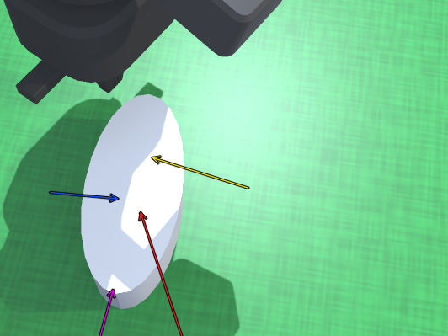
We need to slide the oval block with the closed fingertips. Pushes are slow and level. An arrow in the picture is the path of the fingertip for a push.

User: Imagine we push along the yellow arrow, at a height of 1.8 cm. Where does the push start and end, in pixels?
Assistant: From [248, 188] to [152, 157]

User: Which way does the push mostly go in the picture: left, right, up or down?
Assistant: left

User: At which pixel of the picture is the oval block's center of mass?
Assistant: [135, 198]

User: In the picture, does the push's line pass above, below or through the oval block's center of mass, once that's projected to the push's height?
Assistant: Above it

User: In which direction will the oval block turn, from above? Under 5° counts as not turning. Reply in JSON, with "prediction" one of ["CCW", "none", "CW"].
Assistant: {"prediction": "CCW"}
